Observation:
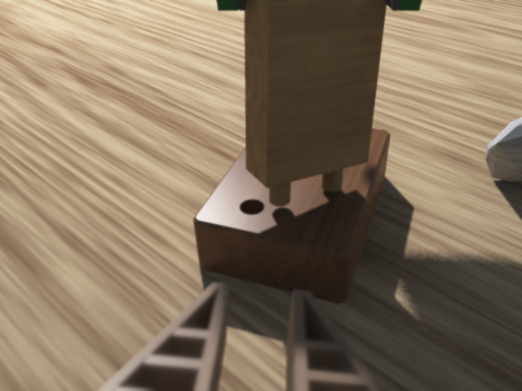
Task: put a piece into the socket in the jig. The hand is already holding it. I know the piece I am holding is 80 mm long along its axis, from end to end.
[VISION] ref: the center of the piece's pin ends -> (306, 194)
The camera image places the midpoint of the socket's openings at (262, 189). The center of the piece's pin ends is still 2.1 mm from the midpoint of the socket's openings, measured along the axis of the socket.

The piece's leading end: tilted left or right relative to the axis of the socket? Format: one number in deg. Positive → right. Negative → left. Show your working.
Leading end at (306, 194)
50 mm back along its center line: (312, 69)
If it were straight, that would be at (309, 75)
The difference has a component of 4.3 px right
At about 2.96 px/mm, that's 4.3 / 2.96 = 1.5 mm
Its top leans asin(1.5 / 50) = 2° that way, so its leading end points left
Answer: -2
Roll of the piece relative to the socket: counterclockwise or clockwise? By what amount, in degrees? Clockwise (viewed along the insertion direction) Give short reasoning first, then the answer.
Across its leading end, its midline runs from (270, 204) to (339, 185)
Matched to the socket, that would run from (294, 214) to (316, 176)
So it's rolled about 42° clockwise
Answer: clockwise, 42°
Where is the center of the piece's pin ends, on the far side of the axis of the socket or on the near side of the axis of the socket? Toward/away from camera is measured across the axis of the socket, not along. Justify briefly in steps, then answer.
Leading end at (306, 194), socket at (262, 189)
Gap along the axis ≈ 2.1 mm
Pushed straight in, it lands at (305, 199)
Its miss has a component of 9.6 px to the near side
Scale that way ≈ 1.5 px/mm
Offset = 9.6 / 1.5 = 6.4 mm
Answer: near side
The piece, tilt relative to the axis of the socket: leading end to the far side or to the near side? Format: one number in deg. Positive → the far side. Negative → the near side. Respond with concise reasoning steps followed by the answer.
If it were straight, the piece would be seen about 53° from end-on
It's seen about 60° from end-on
Its top leans 60 - 53 = 7° to the far side, so its leading end points to the near side
Answer: -7
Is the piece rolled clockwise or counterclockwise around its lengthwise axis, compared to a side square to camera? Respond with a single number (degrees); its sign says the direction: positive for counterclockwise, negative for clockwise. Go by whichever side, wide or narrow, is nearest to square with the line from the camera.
33
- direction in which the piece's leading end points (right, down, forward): [0.00, 0.86, 0.50]
